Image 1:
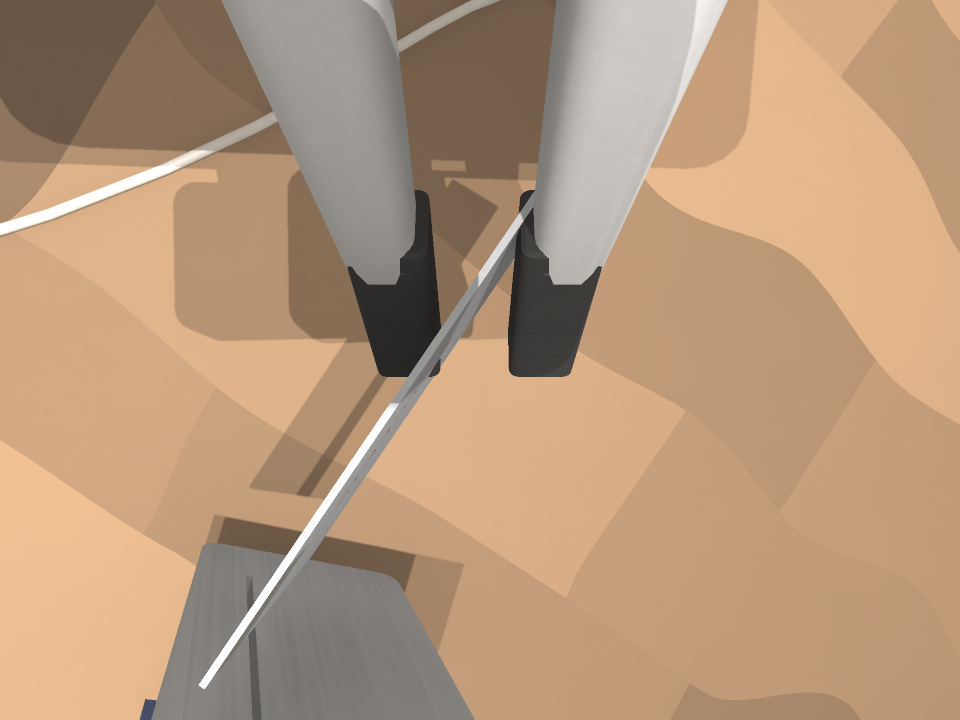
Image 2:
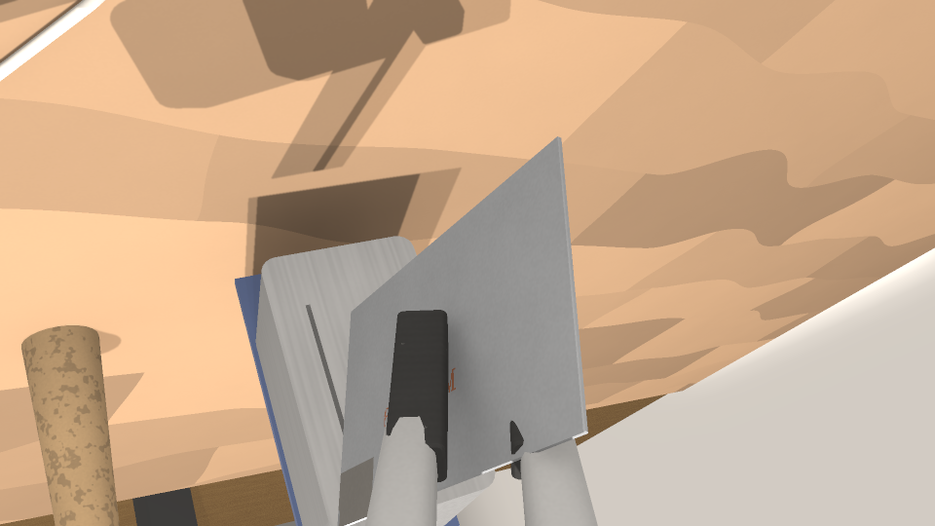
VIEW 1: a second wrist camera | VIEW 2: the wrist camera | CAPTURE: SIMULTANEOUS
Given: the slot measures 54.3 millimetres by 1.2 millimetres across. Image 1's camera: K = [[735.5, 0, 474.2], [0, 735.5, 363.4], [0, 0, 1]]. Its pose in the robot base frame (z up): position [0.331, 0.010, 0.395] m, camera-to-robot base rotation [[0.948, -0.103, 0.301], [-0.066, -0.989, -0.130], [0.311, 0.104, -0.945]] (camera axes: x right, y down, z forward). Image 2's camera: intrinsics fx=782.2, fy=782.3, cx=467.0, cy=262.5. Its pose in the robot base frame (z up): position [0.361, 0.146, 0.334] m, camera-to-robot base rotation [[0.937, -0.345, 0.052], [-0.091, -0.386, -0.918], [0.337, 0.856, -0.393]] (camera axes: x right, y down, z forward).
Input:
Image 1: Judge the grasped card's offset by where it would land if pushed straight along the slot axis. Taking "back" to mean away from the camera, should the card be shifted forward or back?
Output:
back
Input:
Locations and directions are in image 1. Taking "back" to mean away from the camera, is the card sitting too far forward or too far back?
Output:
too far forward
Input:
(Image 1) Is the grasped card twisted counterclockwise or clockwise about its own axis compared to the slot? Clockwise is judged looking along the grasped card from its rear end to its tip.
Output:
Clockwise
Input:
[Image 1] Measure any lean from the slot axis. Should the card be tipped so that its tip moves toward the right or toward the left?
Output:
Its tip should move toward the right.
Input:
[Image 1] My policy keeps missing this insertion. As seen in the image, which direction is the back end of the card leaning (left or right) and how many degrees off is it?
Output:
Right, 17.2 degrees
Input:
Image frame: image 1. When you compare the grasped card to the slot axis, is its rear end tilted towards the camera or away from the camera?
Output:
Towards
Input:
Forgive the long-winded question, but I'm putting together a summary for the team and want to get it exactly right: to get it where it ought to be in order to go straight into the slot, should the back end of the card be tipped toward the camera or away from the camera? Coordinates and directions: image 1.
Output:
Away
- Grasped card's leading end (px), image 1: [267, 606]
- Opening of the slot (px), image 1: [252, 637]
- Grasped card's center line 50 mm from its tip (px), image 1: [448, 341]
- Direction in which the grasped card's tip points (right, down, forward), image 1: [-0.56, 0.83, 0.03]
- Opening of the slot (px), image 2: [334, 398]
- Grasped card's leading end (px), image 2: [345, 413]
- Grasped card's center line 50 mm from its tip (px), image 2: [454, 344]
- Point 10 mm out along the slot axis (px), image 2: [339, 384]
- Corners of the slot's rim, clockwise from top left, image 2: [306, 308], [310, 307], [366, 496], [361, 498]
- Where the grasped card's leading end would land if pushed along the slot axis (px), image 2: [341, 423]
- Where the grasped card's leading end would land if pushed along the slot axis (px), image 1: [252, 657]
